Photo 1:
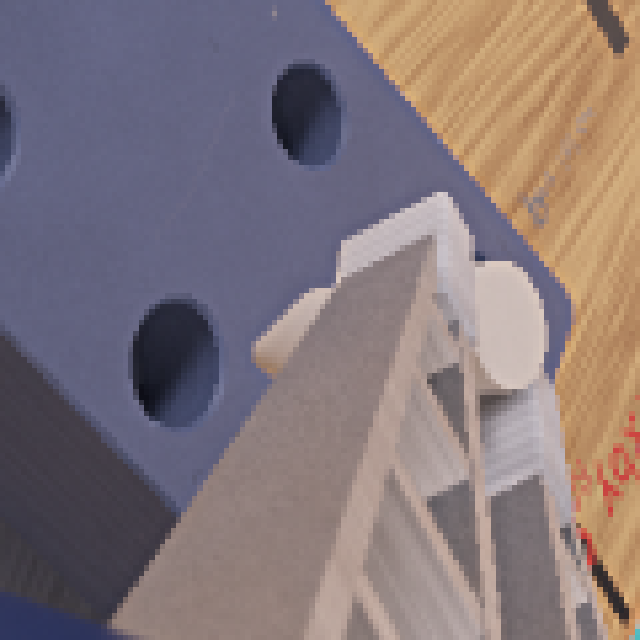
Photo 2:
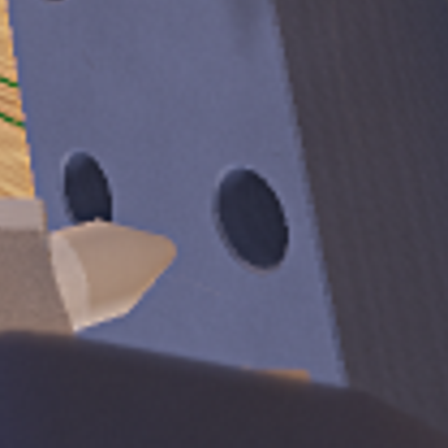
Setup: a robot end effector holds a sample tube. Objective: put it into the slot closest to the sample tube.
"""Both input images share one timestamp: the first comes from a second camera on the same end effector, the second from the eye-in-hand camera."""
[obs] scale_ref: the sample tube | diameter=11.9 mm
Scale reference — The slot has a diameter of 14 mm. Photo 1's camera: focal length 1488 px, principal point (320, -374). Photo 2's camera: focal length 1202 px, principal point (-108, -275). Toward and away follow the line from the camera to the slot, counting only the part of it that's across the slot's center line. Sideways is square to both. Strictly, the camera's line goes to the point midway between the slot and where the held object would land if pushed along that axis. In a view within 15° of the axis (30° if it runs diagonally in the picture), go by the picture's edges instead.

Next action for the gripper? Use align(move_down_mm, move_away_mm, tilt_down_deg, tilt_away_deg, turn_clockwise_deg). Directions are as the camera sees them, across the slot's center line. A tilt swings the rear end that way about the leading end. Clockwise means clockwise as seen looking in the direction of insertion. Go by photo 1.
align(-0.1, 0.8, 0, 0, 0)
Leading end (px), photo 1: (261, 354)
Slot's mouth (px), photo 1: (179, 363)
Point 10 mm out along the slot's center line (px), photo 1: (233, 356)
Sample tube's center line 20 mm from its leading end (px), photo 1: (385, 339)
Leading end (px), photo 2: (168, 248)
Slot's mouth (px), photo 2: (248, 218)
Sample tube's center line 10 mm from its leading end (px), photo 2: (112, 265)
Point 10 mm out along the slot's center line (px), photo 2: (196, 234)
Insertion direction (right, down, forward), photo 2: [0.88, -0.02, 0.48]
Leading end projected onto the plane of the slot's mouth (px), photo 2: (251, 223)
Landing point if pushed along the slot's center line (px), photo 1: (174, 364)
